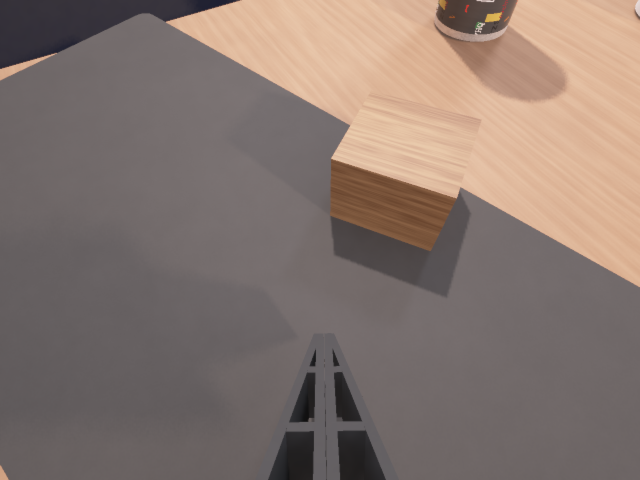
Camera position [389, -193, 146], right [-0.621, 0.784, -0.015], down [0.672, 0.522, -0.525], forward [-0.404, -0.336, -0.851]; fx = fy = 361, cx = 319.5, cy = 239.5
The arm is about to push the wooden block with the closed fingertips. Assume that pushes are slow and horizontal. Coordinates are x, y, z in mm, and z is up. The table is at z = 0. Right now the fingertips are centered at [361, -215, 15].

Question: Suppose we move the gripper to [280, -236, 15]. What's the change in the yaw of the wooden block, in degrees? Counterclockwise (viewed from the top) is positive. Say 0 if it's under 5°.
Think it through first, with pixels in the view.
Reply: The push goes from [324, 348] to [395, 183].
In the view, it goes mostly up.
The center of mass is at [400, 170]. Projected to the push's height, it's at [398, 178].
The push's line passes through the center of mass.
Pushing up, through the center of mass, slides it with almost no turn.
Answer: 0
